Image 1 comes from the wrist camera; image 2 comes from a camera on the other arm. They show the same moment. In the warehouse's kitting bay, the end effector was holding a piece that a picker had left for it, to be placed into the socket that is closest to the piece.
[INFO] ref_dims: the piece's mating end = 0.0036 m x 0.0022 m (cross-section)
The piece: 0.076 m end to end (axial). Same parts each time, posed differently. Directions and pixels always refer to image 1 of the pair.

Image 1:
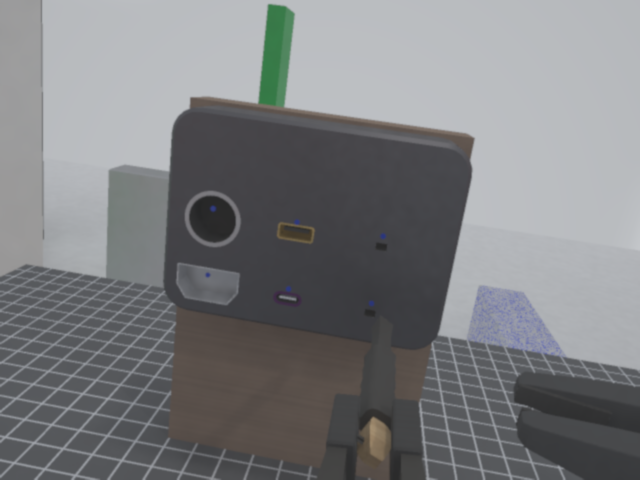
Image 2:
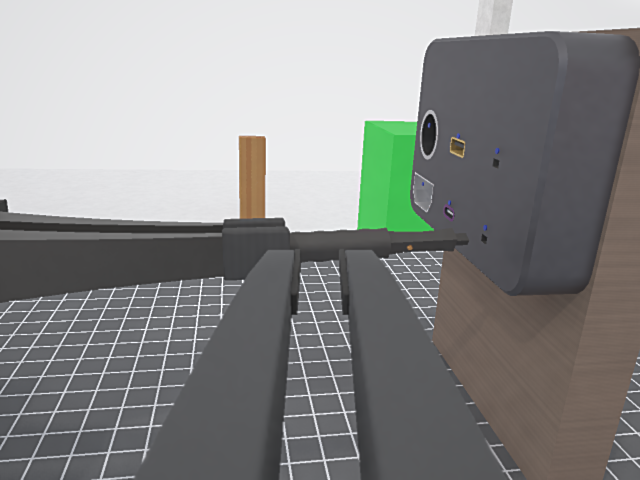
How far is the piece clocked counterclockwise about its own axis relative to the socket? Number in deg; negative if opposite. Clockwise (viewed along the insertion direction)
-25

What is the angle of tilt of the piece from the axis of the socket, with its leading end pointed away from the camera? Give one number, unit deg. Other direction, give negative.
-2

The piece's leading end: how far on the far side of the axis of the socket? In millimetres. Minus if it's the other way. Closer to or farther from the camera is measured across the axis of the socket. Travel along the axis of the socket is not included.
-1

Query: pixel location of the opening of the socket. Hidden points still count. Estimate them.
(369, 313)

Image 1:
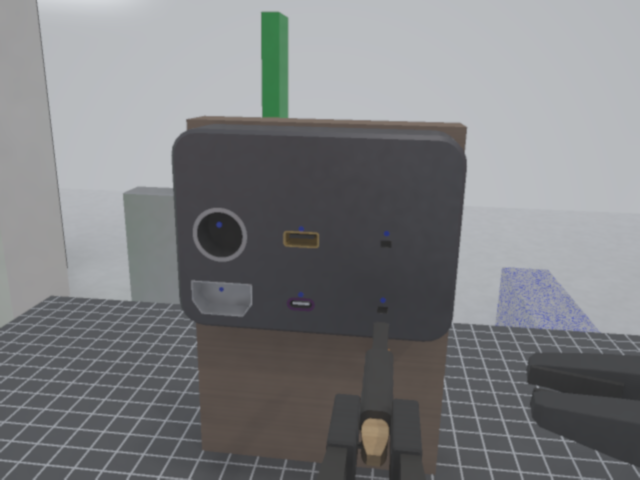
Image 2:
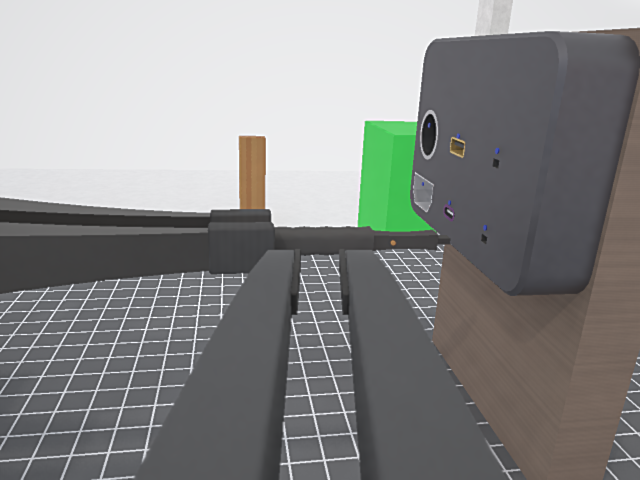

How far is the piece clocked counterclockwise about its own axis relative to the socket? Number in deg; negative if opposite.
0

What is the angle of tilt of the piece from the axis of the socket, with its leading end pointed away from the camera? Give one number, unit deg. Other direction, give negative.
0

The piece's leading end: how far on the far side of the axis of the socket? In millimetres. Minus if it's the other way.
0

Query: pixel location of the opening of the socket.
(382, 310)

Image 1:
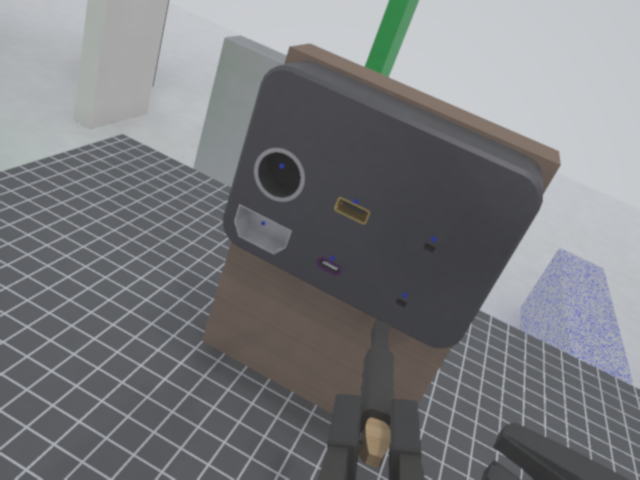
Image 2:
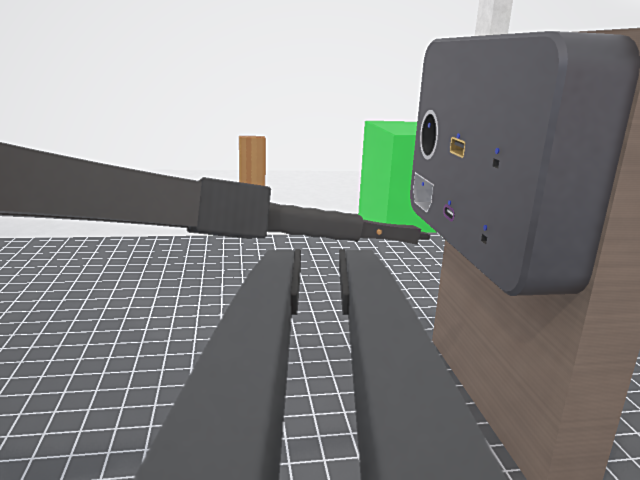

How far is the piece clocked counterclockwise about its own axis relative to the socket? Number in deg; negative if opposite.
5

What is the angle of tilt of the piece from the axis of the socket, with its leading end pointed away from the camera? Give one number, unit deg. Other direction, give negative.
10

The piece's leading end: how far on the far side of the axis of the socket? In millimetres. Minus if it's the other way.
0

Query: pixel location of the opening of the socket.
(401, 303)
